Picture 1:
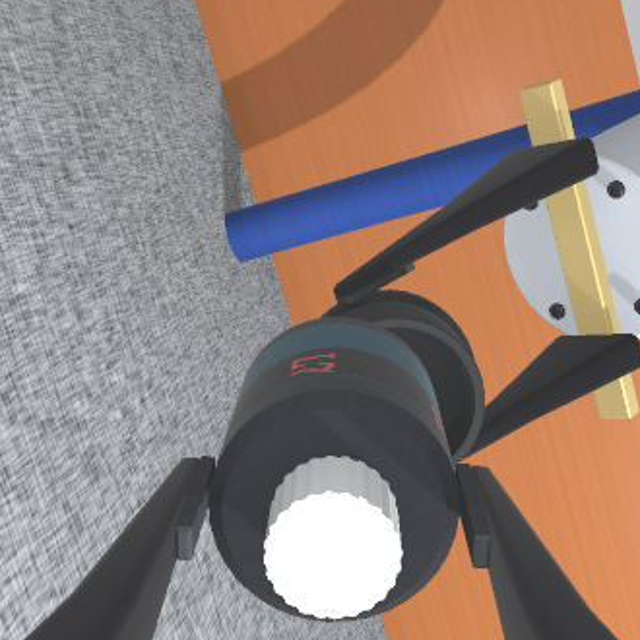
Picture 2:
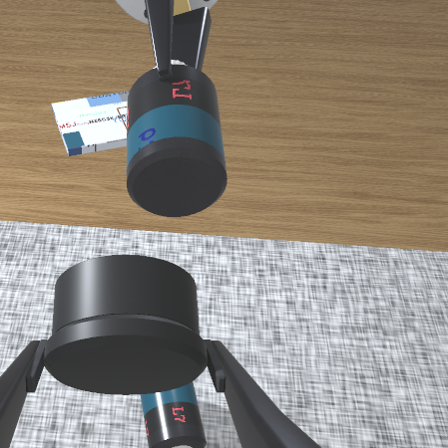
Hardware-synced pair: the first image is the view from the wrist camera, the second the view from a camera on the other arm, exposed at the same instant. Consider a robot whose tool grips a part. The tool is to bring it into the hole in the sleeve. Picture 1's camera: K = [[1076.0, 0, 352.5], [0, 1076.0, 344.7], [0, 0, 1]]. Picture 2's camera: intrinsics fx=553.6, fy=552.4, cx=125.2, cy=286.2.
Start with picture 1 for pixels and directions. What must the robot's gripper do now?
Swing the part's back end 4° to the right, pivoting on its leading end. Shift the part 11 mm to the right and 17 mm away from the viewer. Then push it straight in.

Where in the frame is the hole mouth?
(395,405)

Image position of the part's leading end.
(337,409)

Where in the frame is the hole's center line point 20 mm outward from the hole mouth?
(407,436)

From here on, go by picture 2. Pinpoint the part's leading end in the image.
(176,189)

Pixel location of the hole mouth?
(125,290)

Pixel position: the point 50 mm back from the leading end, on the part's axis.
(171,88)

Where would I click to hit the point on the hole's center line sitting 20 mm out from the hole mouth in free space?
(125,229)

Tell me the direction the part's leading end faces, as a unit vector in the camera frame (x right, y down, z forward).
[-0.01, 0.85, -0.53]

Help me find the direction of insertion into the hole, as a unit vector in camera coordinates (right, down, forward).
[0.00, 0.88, -0.47]

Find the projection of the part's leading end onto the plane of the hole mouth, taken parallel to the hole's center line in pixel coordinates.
(183,306)

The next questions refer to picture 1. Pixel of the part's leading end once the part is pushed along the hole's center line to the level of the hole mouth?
(324,347)
